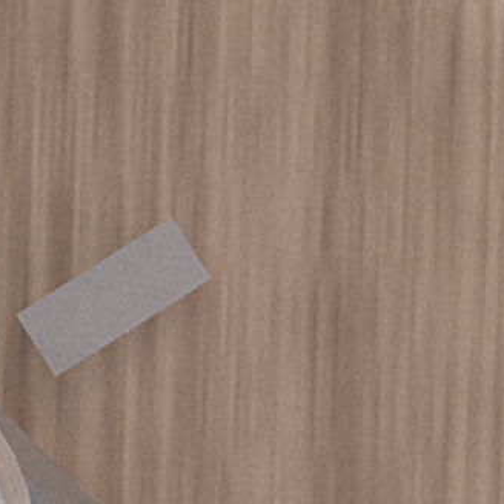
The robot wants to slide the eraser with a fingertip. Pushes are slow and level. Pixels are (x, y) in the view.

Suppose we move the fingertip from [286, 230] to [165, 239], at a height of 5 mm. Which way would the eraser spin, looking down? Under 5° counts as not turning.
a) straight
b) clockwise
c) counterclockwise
c
